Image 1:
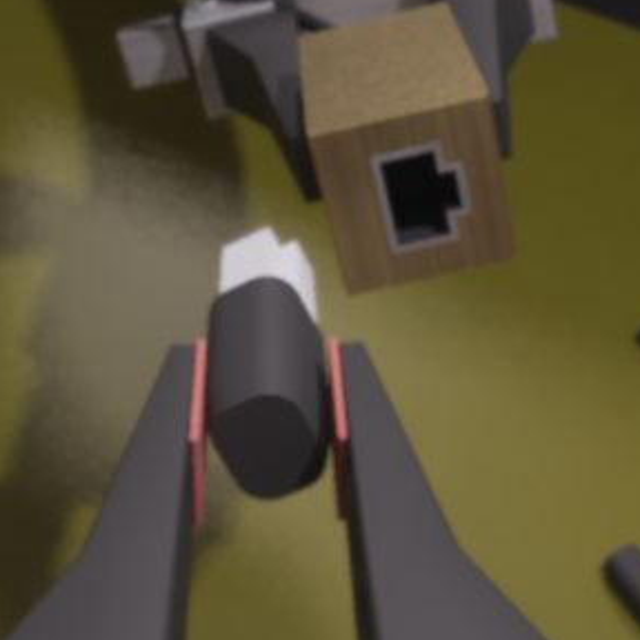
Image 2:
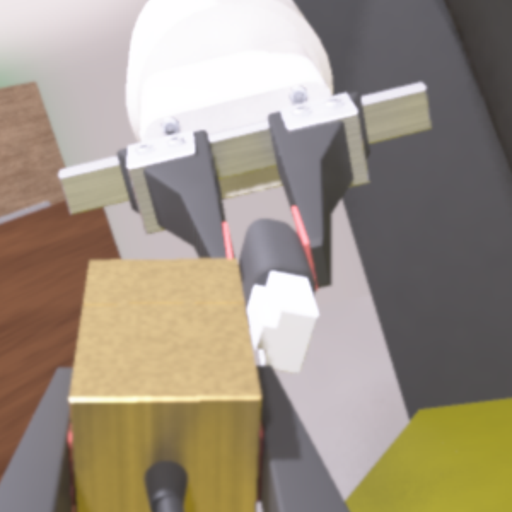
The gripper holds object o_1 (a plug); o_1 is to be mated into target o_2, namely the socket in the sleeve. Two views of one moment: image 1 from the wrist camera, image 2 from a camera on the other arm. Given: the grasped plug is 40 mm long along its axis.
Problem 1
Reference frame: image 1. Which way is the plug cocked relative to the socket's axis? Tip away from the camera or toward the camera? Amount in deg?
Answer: 0 degrees

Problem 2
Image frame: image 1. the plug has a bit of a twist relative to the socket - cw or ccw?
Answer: ccw

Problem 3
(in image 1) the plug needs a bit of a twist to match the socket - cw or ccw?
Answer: cw

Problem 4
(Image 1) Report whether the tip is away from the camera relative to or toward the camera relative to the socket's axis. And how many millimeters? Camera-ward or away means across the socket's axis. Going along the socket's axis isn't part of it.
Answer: away, 6.8 mm
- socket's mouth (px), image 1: (415, 198)
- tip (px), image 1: (266, 273)
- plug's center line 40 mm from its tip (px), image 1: (268, 448)
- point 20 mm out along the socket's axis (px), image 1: (434, 268)
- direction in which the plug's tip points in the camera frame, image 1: [-0.04, -0.46, 0.89]
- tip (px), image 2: (290, 342)
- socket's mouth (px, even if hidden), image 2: (164, 324)
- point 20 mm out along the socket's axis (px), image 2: (163, 273)
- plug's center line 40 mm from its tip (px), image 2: (266, 248)
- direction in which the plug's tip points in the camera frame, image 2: [0.01, 0.45, -0.89]
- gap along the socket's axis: 2.0 mm
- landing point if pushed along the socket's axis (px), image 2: (291, 348)
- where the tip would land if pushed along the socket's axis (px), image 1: (266, 266)
